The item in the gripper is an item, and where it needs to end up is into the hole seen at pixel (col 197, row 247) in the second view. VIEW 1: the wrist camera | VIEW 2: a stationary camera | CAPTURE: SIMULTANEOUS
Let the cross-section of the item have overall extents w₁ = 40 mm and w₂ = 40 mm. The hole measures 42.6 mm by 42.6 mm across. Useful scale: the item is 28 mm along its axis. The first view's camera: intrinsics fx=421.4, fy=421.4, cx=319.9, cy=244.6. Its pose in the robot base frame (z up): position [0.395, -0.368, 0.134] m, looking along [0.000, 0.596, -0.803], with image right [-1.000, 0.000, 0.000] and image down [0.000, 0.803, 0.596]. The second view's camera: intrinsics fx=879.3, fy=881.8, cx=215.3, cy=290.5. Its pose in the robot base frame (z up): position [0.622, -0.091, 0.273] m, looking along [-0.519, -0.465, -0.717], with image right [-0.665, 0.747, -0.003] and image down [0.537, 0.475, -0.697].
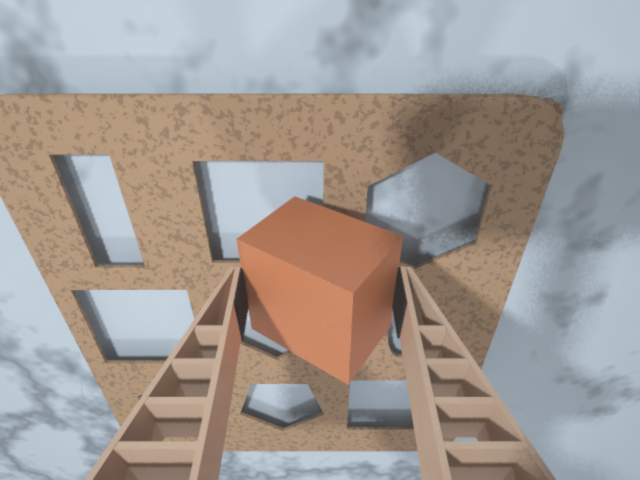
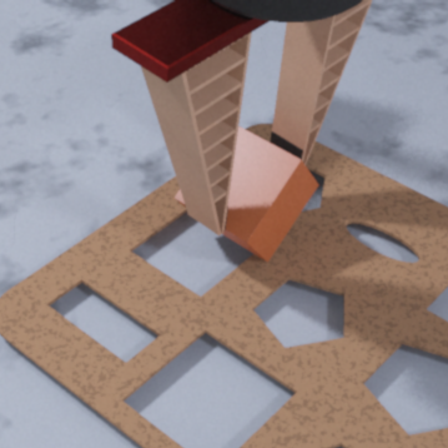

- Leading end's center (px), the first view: (343, 262)
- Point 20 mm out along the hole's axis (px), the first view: (256, 250)
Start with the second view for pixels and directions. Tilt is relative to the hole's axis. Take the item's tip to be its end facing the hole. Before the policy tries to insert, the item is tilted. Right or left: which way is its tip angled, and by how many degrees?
Right, 20 degrees
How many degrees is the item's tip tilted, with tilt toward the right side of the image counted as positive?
20°
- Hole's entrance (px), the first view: (263, 216)
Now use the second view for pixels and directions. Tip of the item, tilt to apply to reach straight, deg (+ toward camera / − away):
29°
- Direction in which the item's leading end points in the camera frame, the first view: [0.57, -0.52, 0.64]
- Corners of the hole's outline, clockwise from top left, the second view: (129, 250), (194, 203), (265, 244), (200, 296)
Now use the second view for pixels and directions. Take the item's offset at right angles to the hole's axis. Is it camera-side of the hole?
No.
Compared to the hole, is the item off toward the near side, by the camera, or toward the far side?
Toward the far side, 14.8 mm.
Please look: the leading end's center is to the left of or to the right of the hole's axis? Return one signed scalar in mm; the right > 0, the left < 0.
+26.4
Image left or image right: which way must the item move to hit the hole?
Image left
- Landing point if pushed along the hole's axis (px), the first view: (342, 239)
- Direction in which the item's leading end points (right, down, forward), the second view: [0.35, 0.25, 0.90]
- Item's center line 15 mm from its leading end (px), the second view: (246, 190)
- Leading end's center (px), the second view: (257, 202)
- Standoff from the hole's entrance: 13.3 mm
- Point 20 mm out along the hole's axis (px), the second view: (196, 212)
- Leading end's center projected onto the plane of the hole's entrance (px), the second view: (256, 225)
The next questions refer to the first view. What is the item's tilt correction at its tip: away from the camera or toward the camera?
The tip needs 5° away from the camera.
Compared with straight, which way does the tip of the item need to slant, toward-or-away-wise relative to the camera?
Away from the camera
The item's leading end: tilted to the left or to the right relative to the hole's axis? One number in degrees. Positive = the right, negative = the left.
+34
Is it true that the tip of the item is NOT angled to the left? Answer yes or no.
yes
